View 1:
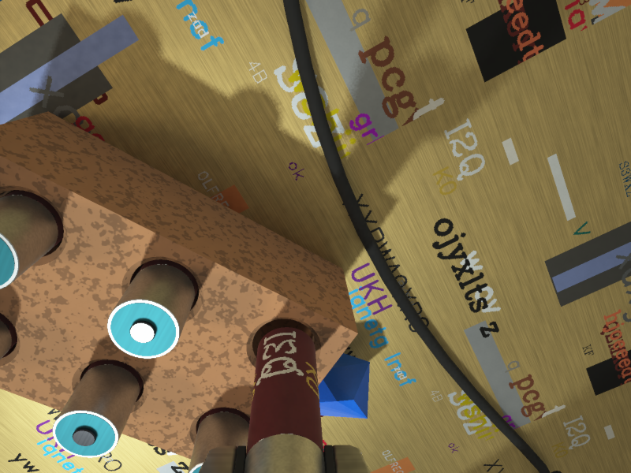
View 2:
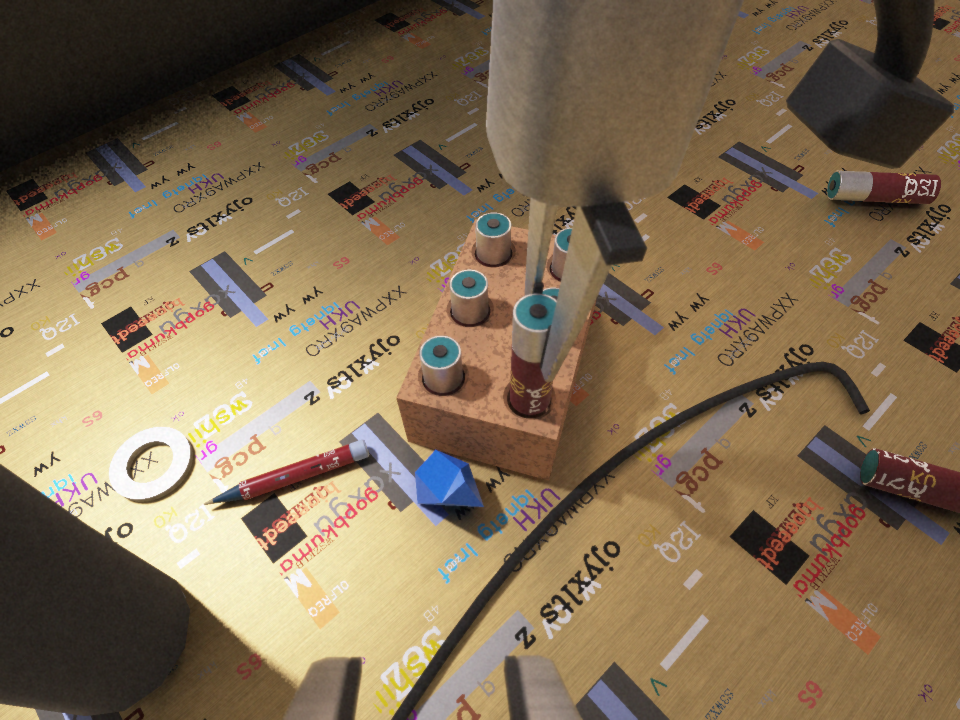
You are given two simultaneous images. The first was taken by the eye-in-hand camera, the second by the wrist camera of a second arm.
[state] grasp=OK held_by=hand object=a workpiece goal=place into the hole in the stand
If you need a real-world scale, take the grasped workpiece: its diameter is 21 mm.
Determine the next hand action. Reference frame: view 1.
Move the workpiece 1.0 mm left. Then guide it straight in.
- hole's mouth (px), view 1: [283, 348]
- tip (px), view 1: [286, 350]
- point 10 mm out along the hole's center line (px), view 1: [283, 366]
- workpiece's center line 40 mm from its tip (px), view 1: [285, 440]
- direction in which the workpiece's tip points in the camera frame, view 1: [-0.05, -0.39, 0.92]
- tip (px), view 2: [530, 397]
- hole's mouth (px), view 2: [529, 397]
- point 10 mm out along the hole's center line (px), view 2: [530, 386]
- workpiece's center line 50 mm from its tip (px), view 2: [535, 340]
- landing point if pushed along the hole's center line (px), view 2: [529, 398]
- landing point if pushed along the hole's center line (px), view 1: [286, 348]

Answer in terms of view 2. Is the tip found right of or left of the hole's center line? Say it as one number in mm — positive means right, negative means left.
0.3
